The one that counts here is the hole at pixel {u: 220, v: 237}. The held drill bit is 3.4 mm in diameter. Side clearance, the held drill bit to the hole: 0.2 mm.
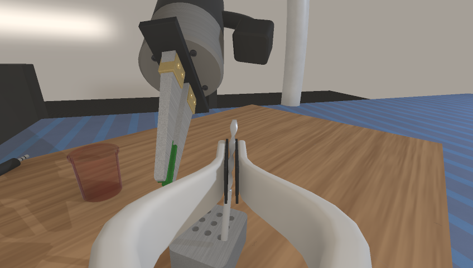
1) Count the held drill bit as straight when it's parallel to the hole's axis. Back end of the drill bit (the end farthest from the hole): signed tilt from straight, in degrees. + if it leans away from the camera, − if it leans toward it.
11°

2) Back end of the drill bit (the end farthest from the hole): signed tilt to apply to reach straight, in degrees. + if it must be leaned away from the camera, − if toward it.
-11°

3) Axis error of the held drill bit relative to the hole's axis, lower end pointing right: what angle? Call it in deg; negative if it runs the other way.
-4

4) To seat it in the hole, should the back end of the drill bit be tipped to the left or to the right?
left

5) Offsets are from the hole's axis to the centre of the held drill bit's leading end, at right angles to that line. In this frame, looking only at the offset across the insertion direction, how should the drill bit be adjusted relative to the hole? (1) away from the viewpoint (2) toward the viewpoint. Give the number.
1

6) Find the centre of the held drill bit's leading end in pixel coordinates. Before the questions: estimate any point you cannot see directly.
(224, 239)

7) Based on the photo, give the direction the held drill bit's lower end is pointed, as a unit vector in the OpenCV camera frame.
[-0.08, 0.98, 0.18]

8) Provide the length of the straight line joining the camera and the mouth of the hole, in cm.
12.4 cm

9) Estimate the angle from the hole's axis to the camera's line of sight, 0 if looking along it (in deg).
44°

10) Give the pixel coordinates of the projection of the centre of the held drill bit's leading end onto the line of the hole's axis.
(220, 231)

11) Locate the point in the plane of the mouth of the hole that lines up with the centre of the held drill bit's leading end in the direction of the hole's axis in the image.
(224, 245)

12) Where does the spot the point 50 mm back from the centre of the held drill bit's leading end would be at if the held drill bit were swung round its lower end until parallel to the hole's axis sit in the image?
(225, 147)
